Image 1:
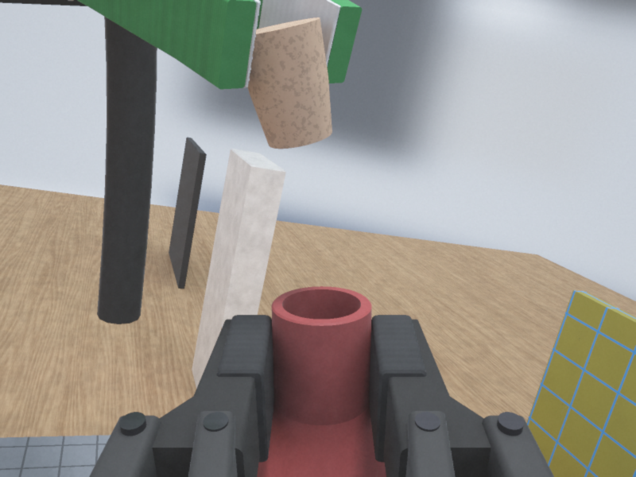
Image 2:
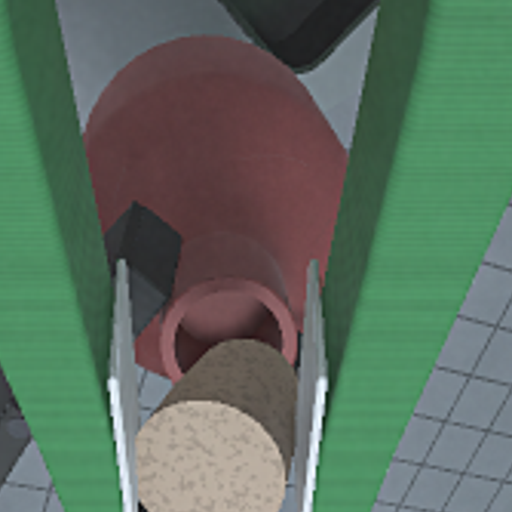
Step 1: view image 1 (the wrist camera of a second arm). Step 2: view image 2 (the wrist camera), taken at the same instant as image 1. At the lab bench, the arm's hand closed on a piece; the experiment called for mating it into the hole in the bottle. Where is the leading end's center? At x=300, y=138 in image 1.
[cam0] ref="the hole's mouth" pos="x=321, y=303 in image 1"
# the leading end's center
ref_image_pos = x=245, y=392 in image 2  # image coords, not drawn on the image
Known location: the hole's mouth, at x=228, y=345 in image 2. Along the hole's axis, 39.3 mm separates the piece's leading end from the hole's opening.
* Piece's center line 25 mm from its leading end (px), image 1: x=276, y=27
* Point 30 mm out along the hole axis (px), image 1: x=321, y=181
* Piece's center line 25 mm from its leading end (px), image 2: x=207, y=475
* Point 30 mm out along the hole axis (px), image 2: x=238, y=419
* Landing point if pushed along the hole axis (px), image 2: x=231, y=297
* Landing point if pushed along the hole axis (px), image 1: x=301, y=293

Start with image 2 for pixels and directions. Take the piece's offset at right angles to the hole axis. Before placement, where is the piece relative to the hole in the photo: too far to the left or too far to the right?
It's too far to the right.

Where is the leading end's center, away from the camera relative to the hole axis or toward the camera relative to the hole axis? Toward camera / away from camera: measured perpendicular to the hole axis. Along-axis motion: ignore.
Toward

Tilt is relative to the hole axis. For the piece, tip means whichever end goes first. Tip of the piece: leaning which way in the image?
Right

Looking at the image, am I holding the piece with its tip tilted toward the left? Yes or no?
No
